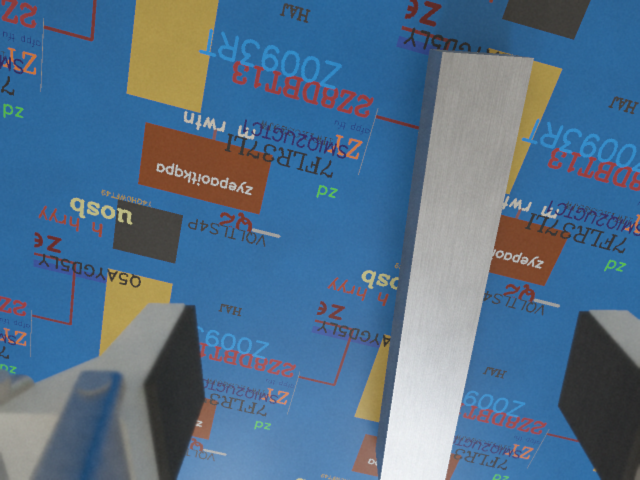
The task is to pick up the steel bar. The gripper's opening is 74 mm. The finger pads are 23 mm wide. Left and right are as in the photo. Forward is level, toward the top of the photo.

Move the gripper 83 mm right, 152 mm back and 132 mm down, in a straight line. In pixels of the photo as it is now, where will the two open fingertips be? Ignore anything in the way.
(431, 443) and (566, 446)

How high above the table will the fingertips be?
19 mm

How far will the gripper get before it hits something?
About 200 mm
